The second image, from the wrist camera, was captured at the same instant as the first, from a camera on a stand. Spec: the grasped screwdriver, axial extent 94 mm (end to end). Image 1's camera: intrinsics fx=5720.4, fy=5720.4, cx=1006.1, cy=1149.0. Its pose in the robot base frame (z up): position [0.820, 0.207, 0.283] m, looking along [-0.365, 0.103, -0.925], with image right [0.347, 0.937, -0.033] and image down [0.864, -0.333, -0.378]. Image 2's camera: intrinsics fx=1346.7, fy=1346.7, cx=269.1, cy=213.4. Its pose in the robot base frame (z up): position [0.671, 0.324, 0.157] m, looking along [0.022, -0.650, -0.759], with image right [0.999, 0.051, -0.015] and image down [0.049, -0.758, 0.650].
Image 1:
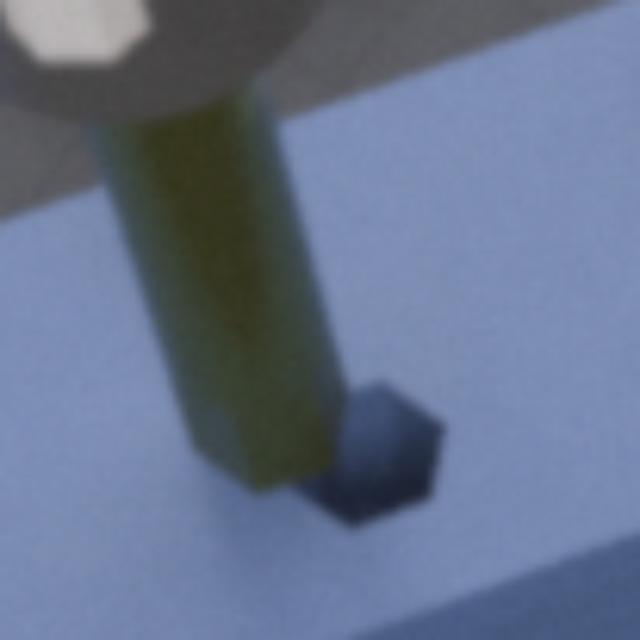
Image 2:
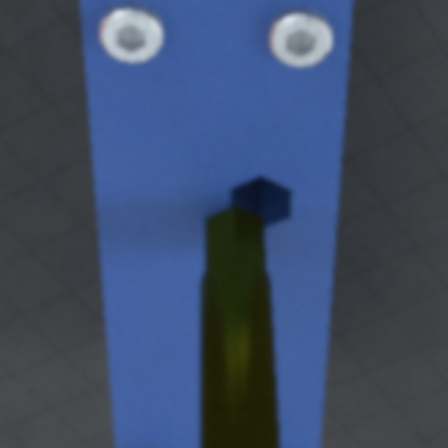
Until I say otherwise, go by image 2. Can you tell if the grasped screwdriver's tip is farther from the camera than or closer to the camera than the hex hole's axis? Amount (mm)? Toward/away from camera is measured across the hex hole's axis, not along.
farther, 3.9 mm
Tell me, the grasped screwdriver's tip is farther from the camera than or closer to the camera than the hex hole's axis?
farther
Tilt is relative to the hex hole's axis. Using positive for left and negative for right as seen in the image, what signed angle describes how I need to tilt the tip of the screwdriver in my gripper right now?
-3°
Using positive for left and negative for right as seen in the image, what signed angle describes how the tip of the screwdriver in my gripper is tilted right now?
3°
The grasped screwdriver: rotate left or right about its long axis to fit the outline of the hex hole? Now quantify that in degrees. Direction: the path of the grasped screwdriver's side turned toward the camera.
0°
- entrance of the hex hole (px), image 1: (366, 454)
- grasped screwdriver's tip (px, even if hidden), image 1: (272, 426)
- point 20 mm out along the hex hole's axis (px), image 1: (308, 245)
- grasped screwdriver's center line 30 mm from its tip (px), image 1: (183, 128)
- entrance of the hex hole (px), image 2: (260, 203)
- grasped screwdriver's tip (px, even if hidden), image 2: (234, 228)
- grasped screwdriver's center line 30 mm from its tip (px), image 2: (239, 414)
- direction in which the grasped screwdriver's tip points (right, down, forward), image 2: [-0.04, -0.65, 0.76]
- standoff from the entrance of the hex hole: 0.3 mm
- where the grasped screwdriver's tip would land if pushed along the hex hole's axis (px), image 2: (234, 226)
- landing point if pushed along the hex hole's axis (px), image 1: (273, 429)
